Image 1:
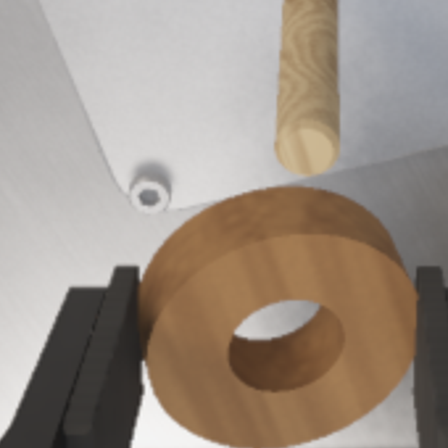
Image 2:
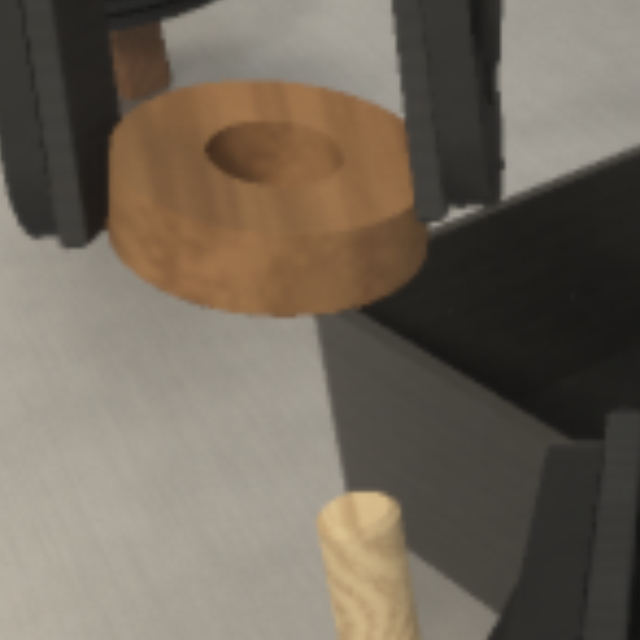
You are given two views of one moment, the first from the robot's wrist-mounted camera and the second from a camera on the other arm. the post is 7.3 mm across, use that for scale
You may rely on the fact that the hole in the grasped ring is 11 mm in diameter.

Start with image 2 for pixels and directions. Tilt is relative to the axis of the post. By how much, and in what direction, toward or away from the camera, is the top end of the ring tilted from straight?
6° toward the camera
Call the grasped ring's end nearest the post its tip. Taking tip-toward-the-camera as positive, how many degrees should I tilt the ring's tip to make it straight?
6 degrees
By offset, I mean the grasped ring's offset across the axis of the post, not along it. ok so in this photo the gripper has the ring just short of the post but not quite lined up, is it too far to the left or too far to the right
too far to the left
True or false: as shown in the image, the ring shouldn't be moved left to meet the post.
True
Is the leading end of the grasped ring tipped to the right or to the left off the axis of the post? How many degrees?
12° left
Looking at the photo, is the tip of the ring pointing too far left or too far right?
It's pointing too far left.
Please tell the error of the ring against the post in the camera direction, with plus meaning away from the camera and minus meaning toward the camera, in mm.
+1.2 mm
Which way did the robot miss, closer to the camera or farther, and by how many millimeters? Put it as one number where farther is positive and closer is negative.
+1.2 mm
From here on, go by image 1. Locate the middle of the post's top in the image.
(307, 151)
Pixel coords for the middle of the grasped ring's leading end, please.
(269, 294)
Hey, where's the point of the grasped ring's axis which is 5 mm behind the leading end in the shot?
(280, 328)
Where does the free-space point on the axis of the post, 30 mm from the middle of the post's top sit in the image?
(303, 318)
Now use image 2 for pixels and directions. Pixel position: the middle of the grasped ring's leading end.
(269, 234)
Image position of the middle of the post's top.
(356, 509)
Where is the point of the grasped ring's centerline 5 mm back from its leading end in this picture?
(273, 181)
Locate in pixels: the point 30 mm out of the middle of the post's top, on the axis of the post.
(301, 198)
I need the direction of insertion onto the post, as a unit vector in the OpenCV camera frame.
[0.08, 0.89, 0.45]
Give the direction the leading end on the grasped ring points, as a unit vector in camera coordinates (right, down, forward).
[-0.16, 0.86, 0.49]
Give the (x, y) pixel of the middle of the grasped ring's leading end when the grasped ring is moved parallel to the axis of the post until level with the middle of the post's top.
(320, 509)
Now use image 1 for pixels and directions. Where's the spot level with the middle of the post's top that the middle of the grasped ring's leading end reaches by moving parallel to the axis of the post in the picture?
(277, 148)
